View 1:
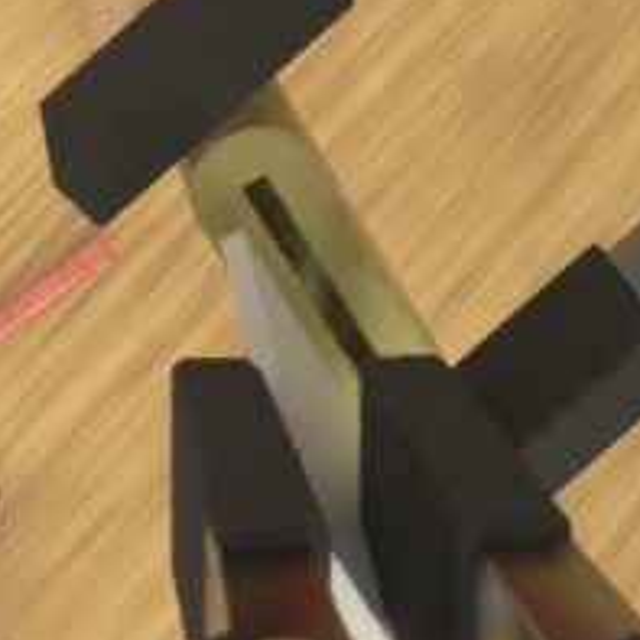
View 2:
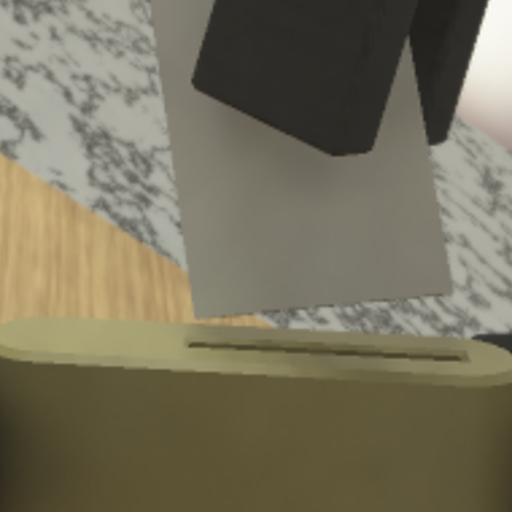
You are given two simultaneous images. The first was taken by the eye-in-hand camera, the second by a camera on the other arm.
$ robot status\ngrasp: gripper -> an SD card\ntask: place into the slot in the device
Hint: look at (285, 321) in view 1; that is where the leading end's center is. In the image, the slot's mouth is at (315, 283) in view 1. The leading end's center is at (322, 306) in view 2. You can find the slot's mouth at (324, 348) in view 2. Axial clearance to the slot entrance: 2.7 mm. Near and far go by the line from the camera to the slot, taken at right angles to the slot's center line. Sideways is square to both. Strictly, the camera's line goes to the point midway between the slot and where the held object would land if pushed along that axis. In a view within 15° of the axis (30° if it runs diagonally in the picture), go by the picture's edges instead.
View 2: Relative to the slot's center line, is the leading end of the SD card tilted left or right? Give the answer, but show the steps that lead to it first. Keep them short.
Leading end at (322, 306)
10 mm back along its center line: (305, 196)
If it were straight, that would be at (321, 196)
The difference has a component of 16.5 px left
At about 10.78 px/mm, that's 16.5 / 10.78 = 1.5 mm
Its rear end leans asin(1.5 / 10) = 9° that way, so its leading end points right
Final answer: Right

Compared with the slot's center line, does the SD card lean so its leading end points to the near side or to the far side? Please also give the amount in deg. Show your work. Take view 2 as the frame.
Leading end at (322, 306)
10 mm back along its center line: (305, 196)
If it were straight, that would be at (321, 196)
The difference has a component of 1.9 px to the far side
At about 2.11 px/mm, that's 1.9 / 2.11 = 0.9 mm
Its rear end leans asin(0.9 / 10) = 5° that way, so its leading end points to the near side
Final answer: Near side, 5°

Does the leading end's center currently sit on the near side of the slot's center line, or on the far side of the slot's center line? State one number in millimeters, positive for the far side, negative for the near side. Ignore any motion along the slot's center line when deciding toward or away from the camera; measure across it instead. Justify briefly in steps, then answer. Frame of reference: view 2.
View 2: leading end at (322, 306), slot at (324, 348)
View 1: leading end at (285, 321), slot at (315, 283)
Let g be the gap along the axis, d the offset away from view 2's camera, and s the offset to the right in view 2
s ≈ -0.1 mm
In view 2 it looks 3.7 mm out along the axis: 0.96 g + 0.29 d = 3.7
In view 1 it looks -3.9 mm across the axis (right is positive): -0.99 d - 0.11 s = -3.9
Solving: g = 2.7 mm, d = 4.0 mm
Final answer: 4.0

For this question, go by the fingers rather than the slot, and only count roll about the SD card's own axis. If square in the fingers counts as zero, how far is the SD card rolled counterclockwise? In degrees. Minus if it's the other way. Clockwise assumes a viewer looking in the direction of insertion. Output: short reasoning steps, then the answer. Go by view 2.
Across its leading end, its midline runs from (195, 318) to (454, 292)
Square in the fingers, that would run from (216, 305) to (442, 306)
So it's rolled about 29° counterclockwise
Final answer: 29
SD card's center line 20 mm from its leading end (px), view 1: (336, 506)
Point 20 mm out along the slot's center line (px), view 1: (374, 423)
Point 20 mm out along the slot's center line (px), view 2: (321, 124)
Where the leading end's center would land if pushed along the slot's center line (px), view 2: (323, 335)
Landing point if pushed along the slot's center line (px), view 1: (279, 304)
